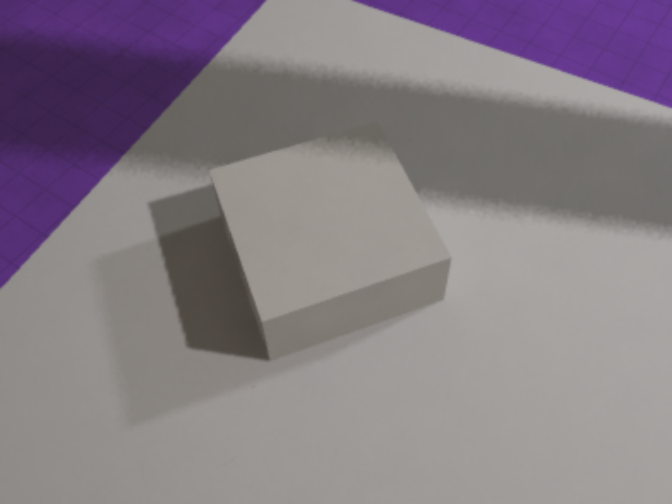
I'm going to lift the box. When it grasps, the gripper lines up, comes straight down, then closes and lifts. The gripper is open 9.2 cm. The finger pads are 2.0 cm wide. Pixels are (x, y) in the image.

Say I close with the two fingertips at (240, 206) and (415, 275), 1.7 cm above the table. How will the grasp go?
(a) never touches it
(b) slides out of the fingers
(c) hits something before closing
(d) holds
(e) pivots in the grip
c
